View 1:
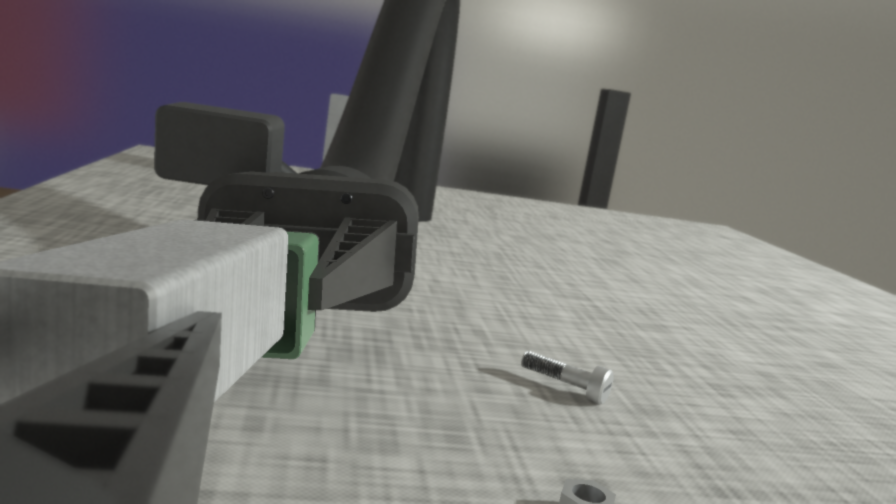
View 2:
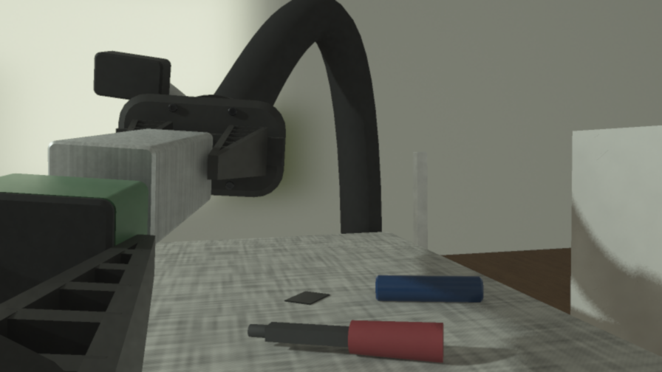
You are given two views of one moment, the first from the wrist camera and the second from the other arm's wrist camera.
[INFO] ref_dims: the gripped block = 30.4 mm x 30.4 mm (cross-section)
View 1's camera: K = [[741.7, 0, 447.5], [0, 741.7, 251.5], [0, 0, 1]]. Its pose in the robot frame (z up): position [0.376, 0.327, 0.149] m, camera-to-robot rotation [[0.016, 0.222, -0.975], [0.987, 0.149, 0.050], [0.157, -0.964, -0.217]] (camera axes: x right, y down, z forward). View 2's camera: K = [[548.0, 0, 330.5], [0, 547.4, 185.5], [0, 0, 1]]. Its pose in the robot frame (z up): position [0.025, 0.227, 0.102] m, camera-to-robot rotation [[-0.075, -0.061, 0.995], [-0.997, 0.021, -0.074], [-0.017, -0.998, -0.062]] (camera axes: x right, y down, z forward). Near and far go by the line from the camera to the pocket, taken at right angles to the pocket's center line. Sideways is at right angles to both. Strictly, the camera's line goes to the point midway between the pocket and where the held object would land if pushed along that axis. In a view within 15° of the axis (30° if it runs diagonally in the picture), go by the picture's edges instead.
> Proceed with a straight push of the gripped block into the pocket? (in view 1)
No. Tilt the gripped block's rear end 3° right, pivoting on its tip. Shift the gripped block 1.2 mm left and 9.1 mm down in the image. Then slide it straight in.
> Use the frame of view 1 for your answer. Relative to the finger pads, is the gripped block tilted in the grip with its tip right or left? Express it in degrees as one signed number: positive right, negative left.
5
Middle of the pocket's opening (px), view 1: x=243, y=299
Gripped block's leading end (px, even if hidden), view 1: x=229, y=280
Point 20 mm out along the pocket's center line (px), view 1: x=225, y=315
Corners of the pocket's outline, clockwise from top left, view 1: x=190, y=243, x=299, y=250, x=294, y=354, x=188, y=347
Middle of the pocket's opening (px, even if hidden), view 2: x=77, y=244
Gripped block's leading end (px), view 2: x=100, y=196
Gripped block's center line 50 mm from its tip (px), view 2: x=154, y=174
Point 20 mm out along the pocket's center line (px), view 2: x=103, y=227
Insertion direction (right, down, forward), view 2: [0.08, 0.14, -0.99]
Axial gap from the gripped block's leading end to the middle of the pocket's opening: 18.6 mm
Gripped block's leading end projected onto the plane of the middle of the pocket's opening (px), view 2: x=75, y=208
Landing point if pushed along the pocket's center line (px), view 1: x=246, y=268
